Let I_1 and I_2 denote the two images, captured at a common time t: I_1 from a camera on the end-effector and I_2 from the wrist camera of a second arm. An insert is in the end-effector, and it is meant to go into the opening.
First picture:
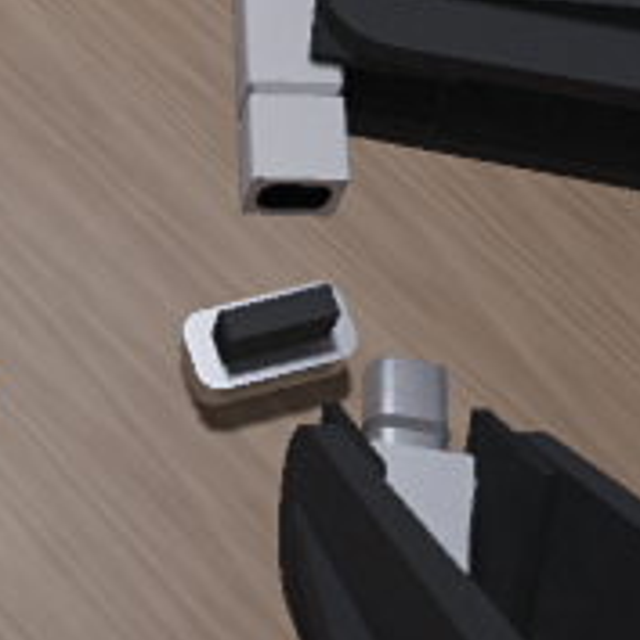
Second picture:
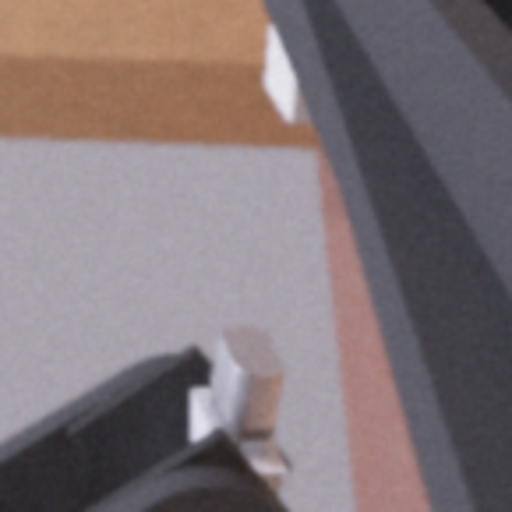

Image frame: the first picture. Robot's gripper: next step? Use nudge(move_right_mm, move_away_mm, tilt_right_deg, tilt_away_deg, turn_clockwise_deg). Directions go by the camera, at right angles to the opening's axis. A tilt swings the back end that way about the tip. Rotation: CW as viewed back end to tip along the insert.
nudge(-10.9, 4.4, 4, 4, -6)
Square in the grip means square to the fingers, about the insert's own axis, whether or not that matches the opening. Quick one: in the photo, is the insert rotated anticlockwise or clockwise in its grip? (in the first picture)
It's rotated clockwise in its grip.
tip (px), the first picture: (404, 370)
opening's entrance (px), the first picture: (293, 197)
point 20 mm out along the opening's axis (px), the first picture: (301, 348)
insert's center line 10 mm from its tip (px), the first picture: (404, 455)
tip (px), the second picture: (251, 350)
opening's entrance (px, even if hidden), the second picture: (315, 103)
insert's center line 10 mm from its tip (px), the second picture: (239, 425)
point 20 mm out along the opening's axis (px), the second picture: (300, 264)
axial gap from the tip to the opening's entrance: 25.5 mm
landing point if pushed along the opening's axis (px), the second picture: (270, 134)
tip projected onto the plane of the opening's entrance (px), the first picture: (387, 167)
